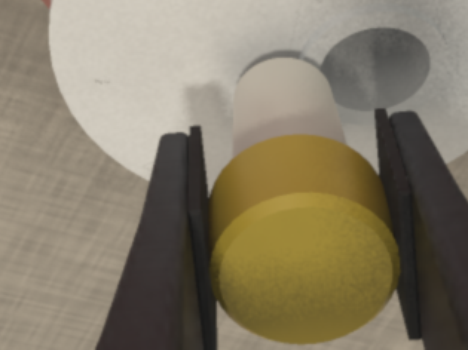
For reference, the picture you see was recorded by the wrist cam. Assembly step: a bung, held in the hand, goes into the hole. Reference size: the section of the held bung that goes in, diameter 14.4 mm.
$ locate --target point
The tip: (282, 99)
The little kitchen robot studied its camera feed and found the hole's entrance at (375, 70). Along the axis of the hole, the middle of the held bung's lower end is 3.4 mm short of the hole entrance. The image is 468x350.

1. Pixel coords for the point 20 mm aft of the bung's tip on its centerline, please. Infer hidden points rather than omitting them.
(296, 204)

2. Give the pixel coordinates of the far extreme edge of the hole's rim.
(383, 109)

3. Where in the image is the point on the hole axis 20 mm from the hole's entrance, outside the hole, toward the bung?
(410, 190)

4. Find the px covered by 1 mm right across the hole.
7.5

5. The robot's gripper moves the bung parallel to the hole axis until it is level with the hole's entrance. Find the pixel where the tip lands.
(279, 81)

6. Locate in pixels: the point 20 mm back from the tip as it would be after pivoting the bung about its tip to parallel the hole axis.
(307, 226)

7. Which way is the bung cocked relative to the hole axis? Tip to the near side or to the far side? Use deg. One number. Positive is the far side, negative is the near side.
10

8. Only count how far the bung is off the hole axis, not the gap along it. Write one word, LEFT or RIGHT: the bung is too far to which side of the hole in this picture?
LEFT

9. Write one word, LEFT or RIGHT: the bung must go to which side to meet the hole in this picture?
RIGHT

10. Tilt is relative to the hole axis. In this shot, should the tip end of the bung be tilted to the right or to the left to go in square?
It should be tilted to the left.

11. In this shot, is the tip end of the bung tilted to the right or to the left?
It's tilted to the right.
